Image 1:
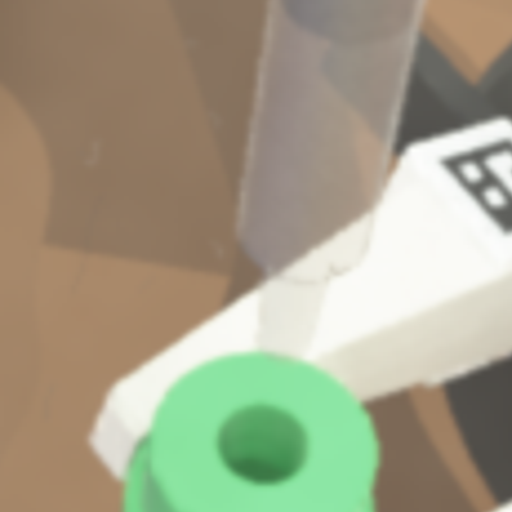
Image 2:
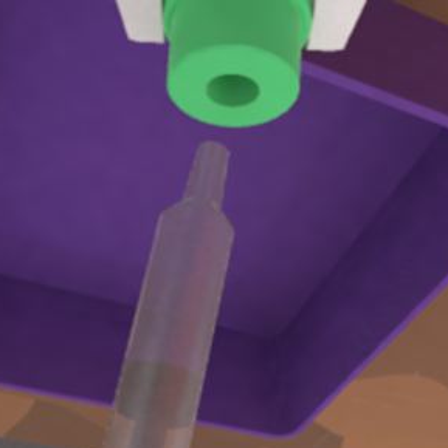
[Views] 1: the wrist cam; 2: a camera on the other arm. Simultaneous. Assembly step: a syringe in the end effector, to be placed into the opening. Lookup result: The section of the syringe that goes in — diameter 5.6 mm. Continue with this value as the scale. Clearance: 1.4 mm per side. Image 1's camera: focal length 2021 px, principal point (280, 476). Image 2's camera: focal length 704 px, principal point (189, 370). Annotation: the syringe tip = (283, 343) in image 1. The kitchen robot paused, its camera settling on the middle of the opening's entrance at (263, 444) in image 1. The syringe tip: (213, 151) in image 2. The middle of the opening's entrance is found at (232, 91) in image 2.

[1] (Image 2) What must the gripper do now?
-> Swing the syringe's tail end 7° right and 6° farther from the camera, pivoting on its tip. Move the syringe 2 mm right and 2 mm farther from the camera. Then guide it straight in.
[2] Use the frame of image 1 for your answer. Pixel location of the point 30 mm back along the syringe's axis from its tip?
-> (336, 58)
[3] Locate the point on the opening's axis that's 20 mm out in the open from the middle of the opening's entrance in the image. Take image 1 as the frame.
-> (291, 314)
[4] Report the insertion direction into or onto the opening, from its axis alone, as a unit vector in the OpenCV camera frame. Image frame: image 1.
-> [-0.12, 0.50, 0.86]
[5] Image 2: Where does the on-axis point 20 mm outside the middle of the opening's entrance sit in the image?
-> (224, 212)
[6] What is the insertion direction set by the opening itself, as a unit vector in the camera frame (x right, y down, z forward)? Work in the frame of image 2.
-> [0.07, -0.97, 0.22]
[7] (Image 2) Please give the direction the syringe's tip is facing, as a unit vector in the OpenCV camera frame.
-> [0.20, -0.93, 0.31]
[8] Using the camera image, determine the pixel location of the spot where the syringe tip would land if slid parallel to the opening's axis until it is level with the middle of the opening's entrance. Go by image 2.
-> (218, 82)
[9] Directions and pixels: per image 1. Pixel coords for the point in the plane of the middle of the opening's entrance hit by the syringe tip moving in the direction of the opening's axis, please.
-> (267, 415)
